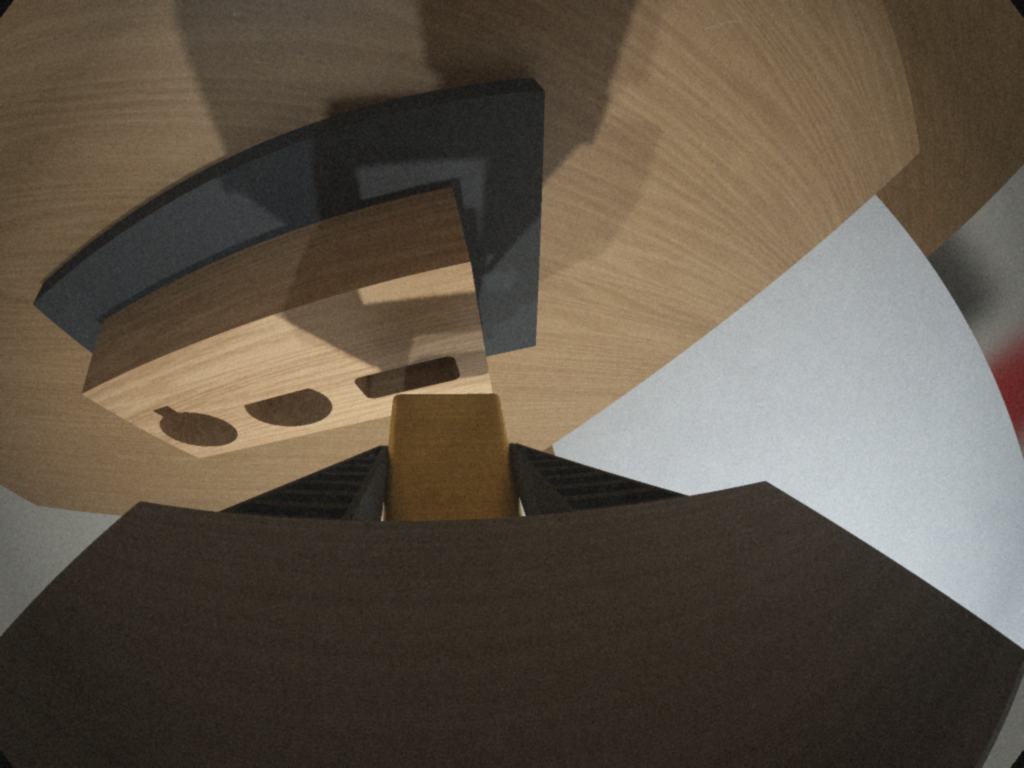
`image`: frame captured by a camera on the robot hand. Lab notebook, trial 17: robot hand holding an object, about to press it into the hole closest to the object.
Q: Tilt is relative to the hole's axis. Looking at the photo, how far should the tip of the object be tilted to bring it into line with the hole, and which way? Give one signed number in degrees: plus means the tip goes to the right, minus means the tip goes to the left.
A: -7°

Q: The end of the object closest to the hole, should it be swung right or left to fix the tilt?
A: It should be swung left.

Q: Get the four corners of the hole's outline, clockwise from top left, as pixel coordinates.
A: (351, 379), (453, 354), (461, 378), (368, 400)

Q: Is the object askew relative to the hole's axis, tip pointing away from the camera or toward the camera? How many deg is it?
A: Away, 22°

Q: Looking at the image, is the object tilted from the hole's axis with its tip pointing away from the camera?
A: Yes

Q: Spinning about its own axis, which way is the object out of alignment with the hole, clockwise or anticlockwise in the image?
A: It's out clockwise.

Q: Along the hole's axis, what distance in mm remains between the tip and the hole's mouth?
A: 16 mm

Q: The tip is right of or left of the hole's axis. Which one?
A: Right

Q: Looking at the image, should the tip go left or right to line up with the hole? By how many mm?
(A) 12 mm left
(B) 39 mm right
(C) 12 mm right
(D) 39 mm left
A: A

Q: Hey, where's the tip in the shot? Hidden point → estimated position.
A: (446, 410)

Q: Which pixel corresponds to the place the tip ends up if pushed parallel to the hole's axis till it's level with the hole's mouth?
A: (439, 371)

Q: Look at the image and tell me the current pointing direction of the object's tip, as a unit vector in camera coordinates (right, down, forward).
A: [-0.15, -0.64, 0.75]

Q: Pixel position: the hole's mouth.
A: (408, 378)

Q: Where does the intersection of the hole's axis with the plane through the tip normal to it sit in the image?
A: (413, 418)

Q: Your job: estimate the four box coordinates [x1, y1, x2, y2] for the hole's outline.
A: [351, 354, 461, 400]
